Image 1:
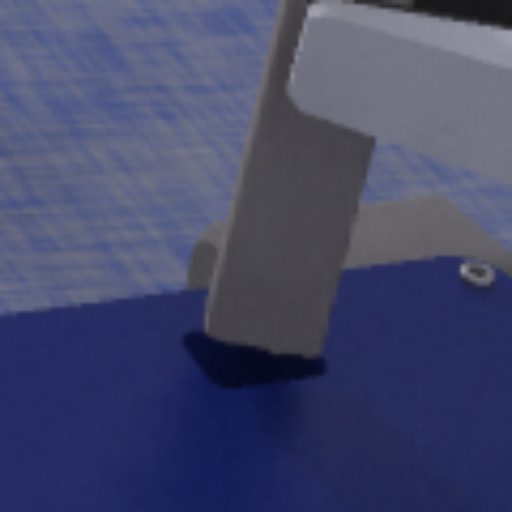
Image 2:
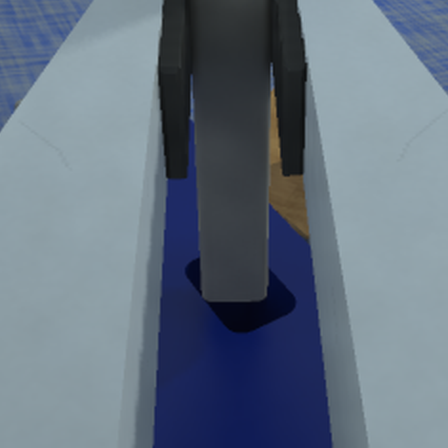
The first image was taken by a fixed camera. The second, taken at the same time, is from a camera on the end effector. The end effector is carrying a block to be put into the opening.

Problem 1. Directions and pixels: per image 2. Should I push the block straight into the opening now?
No. Turn the block 30 degrees counterclockwise, as seen from its rear end. Then push it straight in.
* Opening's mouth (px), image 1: (254, 353)
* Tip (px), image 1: (262, 332)
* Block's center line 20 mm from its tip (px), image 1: (294, 202)
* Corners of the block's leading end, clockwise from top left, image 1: (212, 305), (313, 324), (312, 358), (210, 339)
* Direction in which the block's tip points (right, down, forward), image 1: [-0.14, 0.84, 0.52]
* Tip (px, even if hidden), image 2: (233, 269)
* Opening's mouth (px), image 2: (239, 286)
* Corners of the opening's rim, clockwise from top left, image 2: (178, 265), (243, 238), (303, 306), (235, 339)
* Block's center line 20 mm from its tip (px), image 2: (232, 168)
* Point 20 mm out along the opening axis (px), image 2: (237, 191)
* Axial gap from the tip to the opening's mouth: 0.004 m
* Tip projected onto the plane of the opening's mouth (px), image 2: (234, 286)
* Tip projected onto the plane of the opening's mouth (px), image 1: (255, 357)

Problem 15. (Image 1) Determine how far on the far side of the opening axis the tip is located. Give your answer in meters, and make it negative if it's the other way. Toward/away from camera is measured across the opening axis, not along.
-0.001
